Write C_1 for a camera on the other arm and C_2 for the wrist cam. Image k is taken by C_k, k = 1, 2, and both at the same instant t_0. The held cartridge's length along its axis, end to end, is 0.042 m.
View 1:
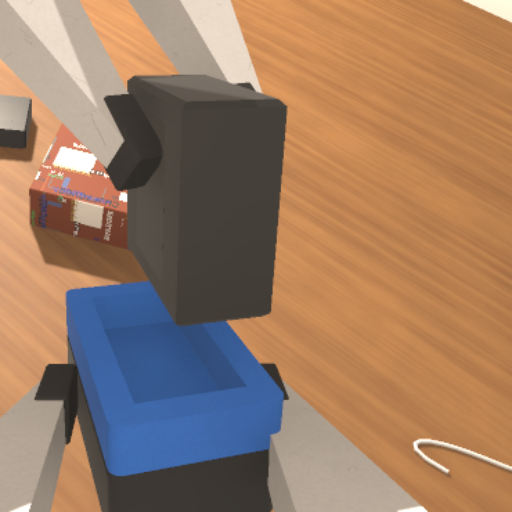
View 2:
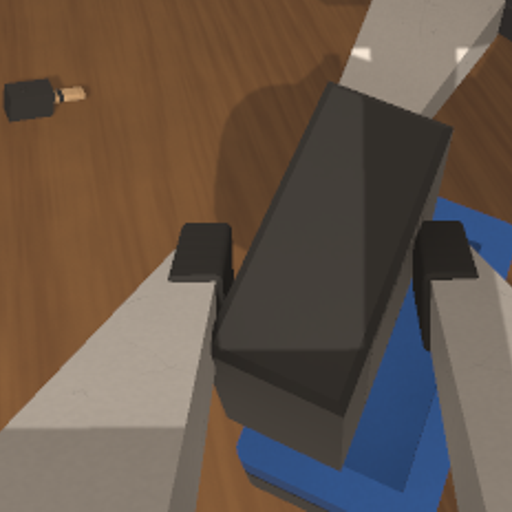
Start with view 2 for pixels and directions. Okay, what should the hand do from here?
Move the held cartridge 9.0 mm right. Then guide it straight in.
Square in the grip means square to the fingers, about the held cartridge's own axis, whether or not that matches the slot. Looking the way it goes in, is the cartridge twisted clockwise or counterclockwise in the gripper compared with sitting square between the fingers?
It's twisted clockwise in the gripper.
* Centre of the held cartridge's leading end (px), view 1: [190, 279]
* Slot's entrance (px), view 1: [158, 336]
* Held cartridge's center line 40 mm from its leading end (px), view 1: [196, 96]
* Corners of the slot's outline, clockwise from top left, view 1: [91, 297], [176, 288], [246, 386], [134, 403]
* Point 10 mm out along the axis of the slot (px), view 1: [159, 294]
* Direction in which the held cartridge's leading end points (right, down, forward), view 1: [-0.01, 0.95, 0.32]
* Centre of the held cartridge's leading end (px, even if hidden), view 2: [333, 320]
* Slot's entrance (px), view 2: [385, 335]
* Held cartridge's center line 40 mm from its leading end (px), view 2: [335, 234]
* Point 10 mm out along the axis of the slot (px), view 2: [387, 318]
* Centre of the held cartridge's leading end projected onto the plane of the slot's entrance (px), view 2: [333, 338]
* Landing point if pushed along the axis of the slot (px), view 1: [188, 323]
